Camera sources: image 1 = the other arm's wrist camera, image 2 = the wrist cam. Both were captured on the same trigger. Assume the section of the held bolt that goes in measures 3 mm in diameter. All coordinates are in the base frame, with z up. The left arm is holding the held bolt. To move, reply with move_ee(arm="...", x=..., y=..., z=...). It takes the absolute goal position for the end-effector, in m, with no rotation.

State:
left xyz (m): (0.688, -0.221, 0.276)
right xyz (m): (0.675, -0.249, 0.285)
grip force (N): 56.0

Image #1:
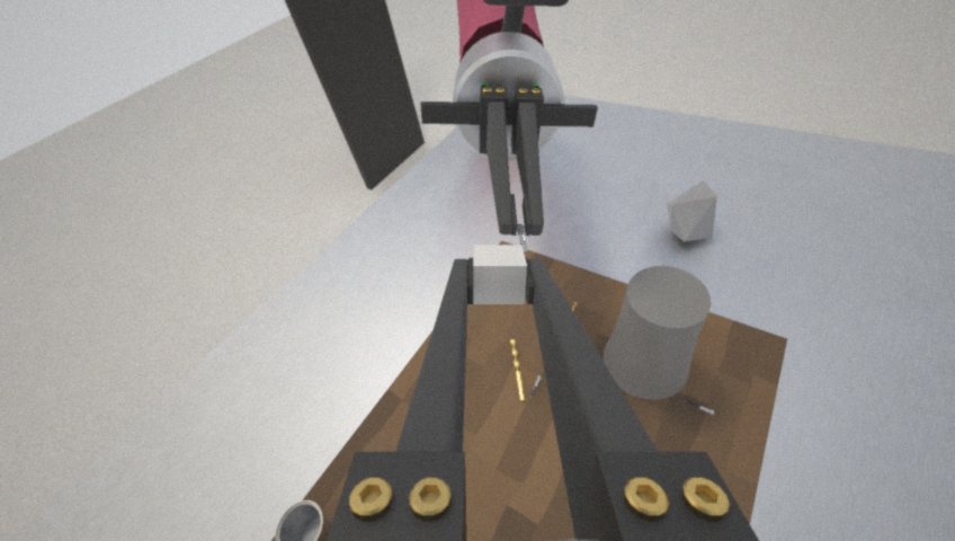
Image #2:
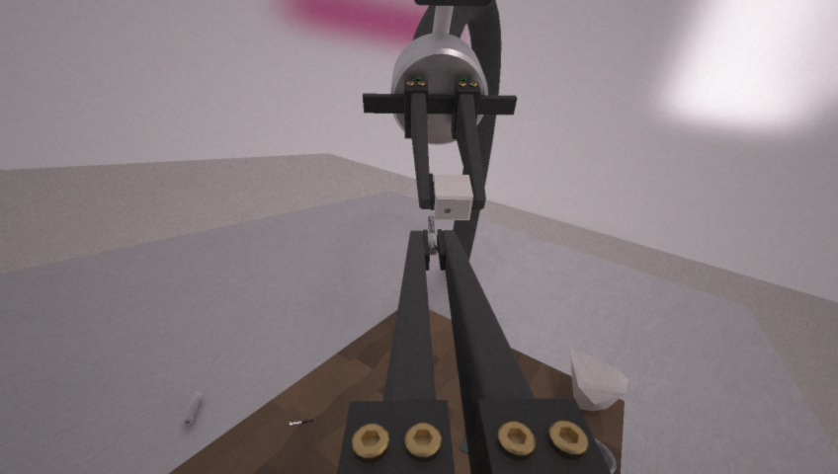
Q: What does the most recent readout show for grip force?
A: 56.0 N
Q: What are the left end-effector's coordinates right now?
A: (0.688, -0.221, 0.276)
